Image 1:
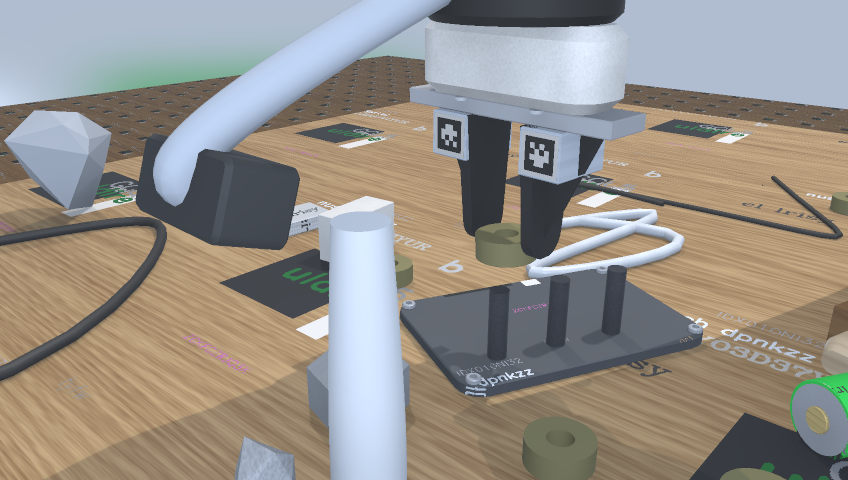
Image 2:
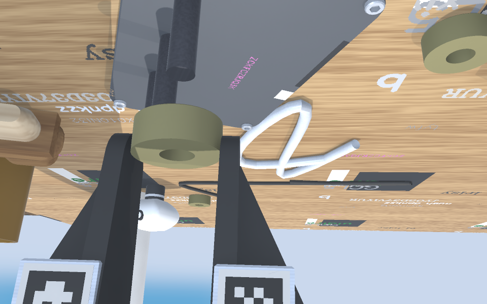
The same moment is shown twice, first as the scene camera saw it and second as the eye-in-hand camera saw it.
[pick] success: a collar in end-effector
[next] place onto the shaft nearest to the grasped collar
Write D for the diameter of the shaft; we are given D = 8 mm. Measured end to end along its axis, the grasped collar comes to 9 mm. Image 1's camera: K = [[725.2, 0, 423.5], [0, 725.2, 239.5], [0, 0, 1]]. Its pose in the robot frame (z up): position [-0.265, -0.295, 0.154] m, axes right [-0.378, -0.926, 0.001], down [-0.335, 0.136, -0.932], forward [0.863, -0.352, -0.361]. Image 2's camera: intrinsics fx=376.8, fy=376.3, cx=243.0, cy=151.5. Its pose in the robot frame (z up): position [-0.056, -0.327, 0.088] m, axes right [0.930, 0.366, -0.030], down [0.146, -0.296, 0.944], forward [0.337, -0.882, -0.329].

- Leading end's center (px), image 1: (506, 256)
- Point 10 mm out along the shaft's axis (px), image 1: (500, 266)
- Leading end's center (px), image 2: (179, 123)
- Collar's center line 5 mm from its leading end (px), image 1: (506, 243)
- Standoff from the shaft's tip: 13.2 mm
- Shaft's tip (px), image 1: (499, 289)

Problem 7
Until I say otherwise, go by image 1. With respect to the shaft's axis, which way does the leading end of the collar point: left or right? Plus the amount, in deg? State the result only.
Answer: Right, 2°
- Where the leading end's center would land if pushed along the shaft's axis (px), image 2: (183, 80)
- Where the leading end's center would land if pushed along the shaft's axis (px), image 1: (504, 287)

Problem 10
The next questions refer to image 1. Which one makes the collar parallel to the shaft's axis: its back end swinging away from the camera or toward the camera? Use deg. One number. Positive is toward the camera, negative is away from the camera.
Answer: 0

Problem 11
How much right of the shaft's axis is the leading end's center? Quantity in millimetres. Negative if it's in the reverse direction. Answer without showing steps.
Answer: 2.0

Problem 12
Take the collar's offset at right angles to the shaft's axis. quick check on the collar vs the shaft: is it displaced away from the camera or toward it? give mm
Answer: away from the camera, 2.7 mm

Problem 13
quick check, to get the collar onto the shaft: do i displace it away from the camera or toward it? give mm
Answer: toward the camera, 2.7 mm
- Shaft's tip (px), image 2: (180, 74)
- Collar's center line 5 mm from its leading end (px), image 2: (178, 140)
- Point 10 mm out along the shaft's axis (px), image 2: (177, 107)
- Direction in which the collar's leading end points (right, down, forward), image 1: [0.03, 0.94, 0.35]
